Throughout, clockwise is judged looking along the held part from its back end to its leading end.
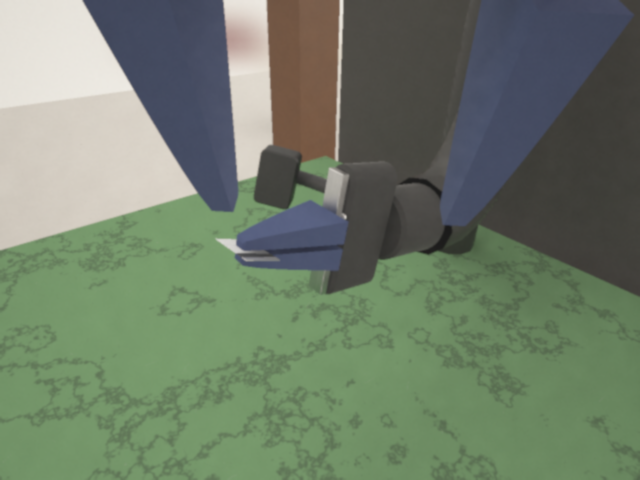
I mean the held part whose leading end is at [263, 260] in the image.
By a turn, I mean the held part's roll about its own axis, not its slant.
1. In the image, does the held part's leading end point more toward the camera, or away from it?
Toward
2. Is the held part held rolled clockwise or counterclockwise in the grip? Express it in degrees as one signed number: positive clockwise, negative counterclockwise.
-13.2
